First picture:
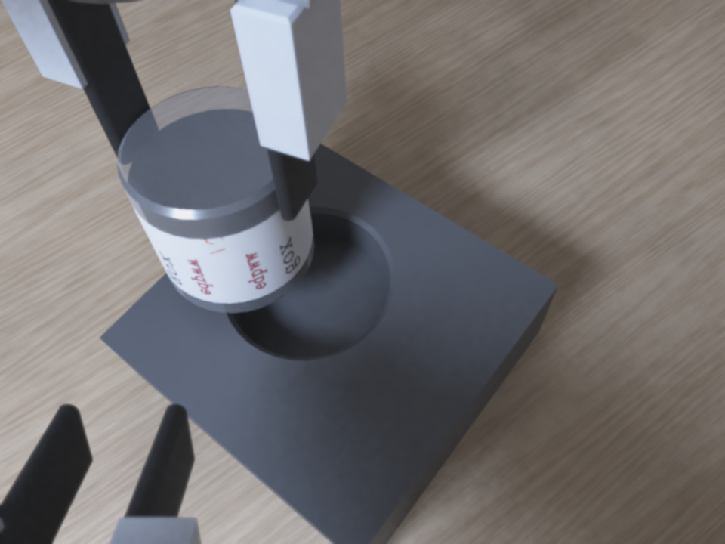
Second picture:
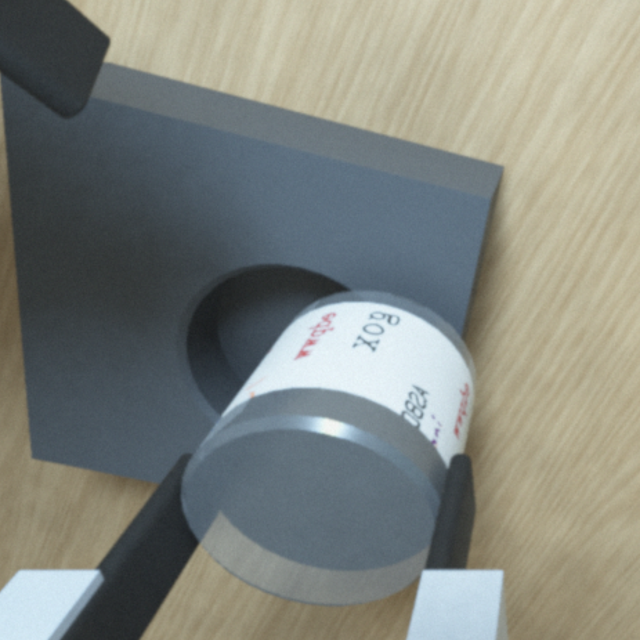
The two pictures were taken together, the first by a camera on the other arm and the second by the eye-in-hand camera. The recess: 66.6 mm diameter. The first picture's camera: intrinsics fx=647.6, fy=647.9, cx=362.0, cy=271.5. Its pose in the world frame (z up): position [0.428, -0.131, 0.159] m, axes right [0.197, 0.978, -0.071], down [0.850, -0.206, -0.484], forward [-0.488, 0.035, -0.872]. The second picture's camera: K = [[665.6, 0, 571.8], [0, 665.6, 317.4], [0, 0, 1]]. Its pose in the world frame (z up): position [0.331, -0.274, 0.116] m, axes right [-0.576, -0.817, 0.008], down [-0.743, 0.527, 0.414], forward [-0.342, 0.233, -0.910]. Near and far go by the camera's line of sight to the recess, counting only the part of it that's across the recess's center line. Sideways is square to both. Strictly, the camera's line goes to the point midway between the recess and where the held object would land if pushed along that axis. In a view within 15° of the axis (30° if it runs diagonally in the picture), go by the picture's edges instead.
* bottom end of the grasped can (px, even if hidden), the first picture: (241, 251)
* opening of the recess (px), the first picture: (308, 278)
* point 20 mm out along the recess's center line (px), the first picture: (300, 253)
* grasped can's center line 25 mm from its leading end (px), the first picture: (229, 213)
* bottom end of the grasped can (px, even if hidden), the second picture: (380, 373)
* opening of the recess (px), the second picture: (291, 369)
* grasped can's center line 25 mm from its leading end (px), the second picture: (357, 424)
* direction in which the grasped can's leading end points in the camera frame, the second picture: [0.00, -0.49, 0.87]
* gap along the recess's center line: 5 mm
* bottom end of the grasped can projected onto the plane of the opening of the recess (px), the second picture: (384, 366)
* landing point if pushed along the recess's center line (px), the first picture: (244, 257)
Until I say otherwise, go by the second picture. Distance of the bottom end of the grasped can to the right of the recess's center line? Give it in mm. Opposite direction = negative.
23
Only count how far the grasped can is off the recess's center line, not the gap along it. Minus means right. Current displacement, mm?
-23 mm
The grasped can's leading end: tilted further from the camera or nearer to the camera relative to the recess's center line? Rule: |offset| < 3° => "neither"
nearer
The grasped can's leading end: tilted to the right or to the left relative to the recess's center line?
left
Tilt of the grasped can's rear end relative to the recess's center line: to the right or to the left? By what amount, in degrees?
right, 3°
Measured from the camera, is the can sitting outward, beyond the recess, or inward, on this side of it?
Inward
